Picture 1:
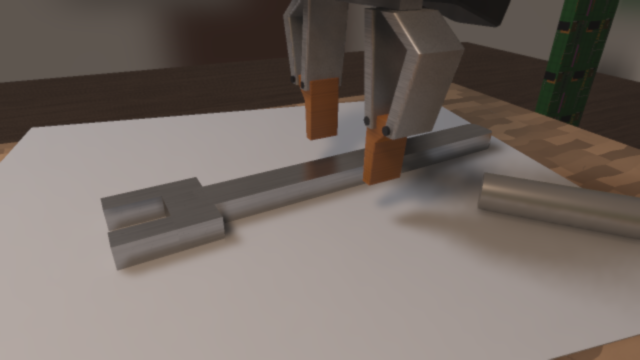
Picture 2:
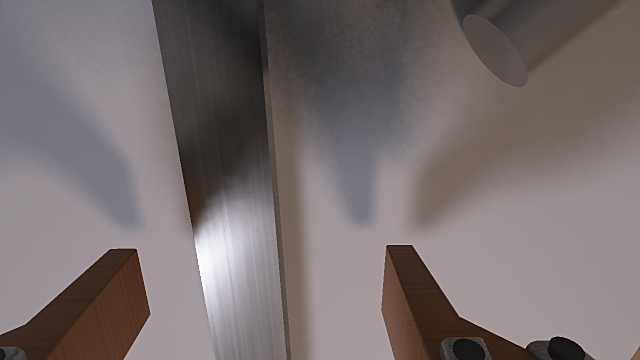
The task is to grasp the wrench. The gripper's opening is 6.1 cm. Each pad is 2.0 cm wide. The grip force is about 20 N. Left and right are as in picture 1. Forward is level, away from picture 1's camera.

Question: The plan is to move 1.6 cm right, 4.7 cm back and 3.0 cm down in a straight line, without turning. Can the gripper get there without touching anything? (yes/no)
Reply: no
